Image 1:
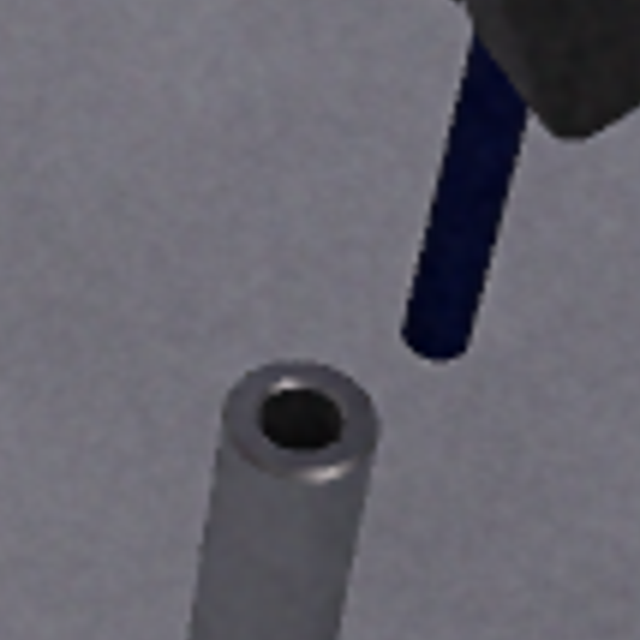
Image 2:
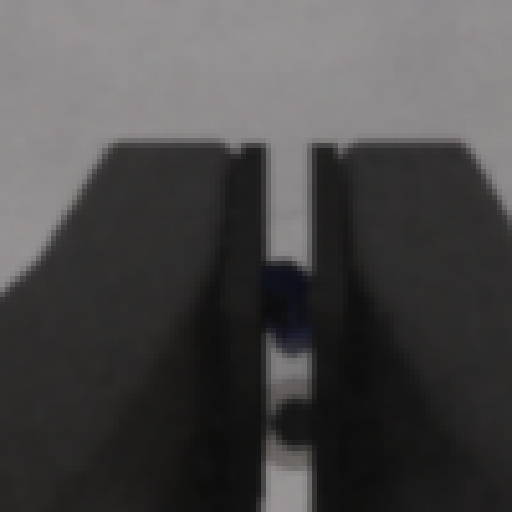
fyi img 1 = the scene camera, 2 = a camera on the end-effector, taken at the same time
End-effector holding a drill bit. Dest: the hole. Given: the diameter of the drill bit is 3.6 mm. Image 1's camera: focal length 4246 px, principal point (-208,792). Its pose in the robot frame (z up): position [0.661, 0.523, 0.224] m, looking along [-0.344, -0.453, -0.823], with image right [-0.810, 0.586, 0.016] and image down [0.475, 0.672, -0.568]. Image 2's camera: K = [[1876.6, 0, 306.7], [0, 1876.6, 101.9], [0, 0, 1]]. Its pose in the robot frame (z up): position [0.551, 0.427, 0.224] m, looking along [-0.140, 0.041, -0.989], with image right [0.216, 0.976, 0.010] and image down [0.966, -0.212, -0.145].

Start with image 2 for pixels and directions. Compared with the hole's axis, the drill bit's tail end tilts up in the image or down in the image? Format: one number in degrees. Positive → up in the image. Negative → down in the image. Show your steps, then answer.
Leading end at (292,337)
50 mm back along its center line: (286,289)
If it were straight, that would be at (294,320)
The difference has a component of 31.0 px up in the image
At about 16.24 px/mm, that's 31.0 / 16.24 = 1.9 mm
Its tail end leans asin(1.9 / 50) = 2° that way, so its leading end points down in the image
So: 2
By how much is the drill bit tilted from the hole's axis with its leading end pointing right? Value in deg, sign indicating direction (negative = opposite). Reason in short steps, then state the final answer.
Leading end at (292,337)
50 mm back along its center line: (286,289)
If it were straight, that would be at (294,320)
The difference has a component of 7.9 px left
At about 16.16 px/mm, that's 7.9 / 16.16 = 0.5 mm
Its tail end leans asin(0.5 / 50) = 1° that way, so its leading end points right
So: 1
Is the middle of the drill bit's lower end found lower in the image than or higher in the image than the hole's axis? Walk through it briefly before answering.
Leading end at (292,337), hole at (295,423)
Gap along the axis ≈ 2.2 mm
Pushed straight in, it lands at (292,337)
Its miss has a component of 86.0 px up in the image
Scale that way ≈ 11.35 px/mm
Offset = 86.0 / 11.35 = 7.6 mm
So: higher
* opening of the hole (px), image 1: (301,415)
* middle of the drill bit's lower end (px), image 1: (434,340)
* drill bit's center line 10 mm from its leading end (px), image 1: (468,204)
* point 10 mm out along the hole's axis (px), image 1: (324,286)
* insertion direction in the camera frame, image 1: [-0.02, 0.57, 0.82]
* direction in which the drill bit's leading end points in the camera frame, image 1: [-0.05, 0.59, 0.81]
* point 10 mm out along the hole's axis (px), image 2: (296,426)
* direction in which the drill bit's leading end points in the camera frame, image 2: [0.00, 0.18, 0.98]
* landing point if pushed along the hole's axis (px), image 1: (428,368)
